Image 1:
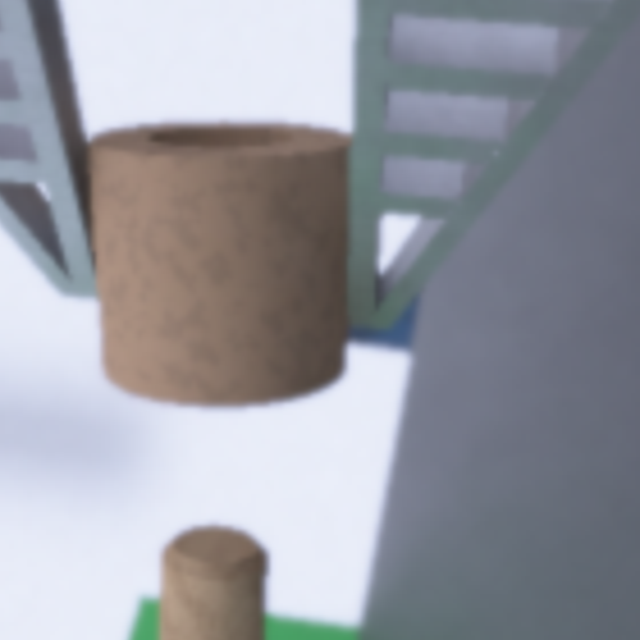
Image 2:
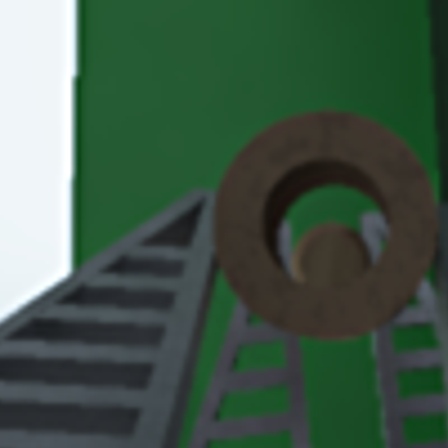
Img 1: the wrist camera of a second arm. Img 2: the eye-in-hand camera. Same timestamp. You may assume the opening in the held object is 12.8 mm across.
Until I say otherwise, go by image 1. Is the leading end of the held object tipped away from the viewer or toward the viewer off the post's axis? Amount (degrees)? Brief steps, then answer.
If it were straight, the held object would be seen about 71° from end-on
It's seen about 72° from end-on
Its back end leans 72 - 71 = 1° away from the viewer, so its leading end points toward the viewer
Final answer: toward, 1°
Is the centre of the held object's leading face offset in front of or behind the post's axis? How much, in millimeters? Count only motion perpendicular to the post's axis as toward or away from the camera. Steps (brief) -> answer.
Leading end at [225, 367], post at [215, 543]
Gap along the axis ≈ 17.5 mm
Pushed straight on, it lands at [218, 536]
Its miss has a component of 6.8 px away from the viewer
Scale that way ≈ 4.66 px/mm
Offset = 6.8 / 4.66 = 1.5 mm
Final answer: behind, 1.5 mm
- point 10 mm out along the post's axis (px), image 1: [219, 448]
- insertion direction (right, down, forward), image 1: [-0.06, 0.90, 0.43]
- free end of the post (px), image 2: [331, 262]
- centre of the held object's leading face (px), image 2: [333, 240]
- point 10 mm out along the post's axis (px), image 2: [332, 257]
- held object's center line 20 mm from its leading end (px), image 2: [325, 222]
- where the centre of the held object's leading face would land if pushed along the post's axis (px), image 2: [332, 251]
